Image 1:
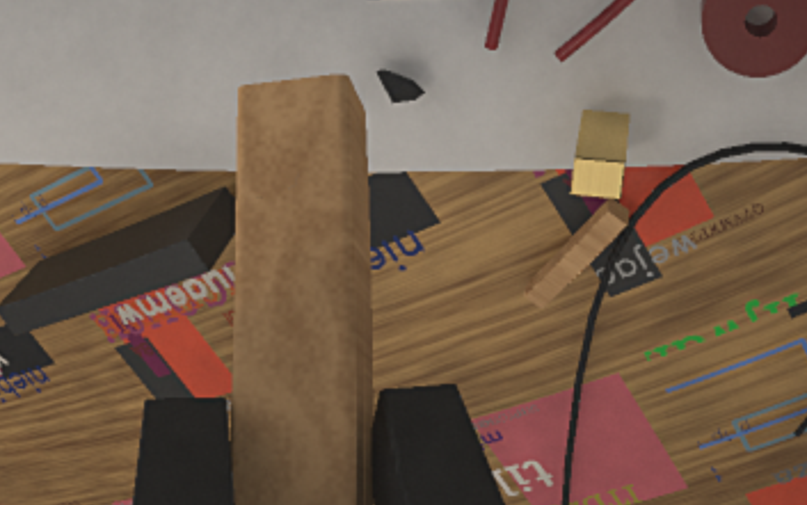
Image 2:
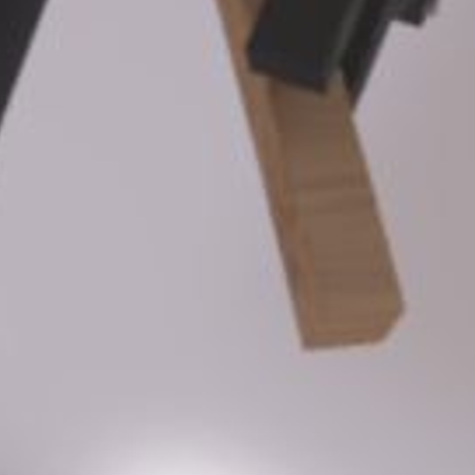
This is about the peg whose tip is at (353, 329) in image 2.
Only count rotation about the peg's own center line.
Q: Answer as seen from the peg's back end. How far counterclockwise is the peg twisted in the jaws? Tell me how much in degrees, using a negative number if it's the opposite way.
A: 20

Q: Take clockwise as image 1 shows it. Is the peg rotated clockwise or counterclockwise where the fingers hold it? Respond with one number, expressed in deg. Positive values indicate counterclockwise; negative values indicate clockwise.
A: 20

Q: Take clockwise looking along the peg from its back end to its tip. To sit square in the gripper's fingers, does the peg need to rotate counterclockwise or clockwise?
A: Clockwise

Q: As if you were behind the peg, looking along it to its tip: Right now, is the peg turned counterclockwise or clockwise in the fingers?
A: Counterclockwise
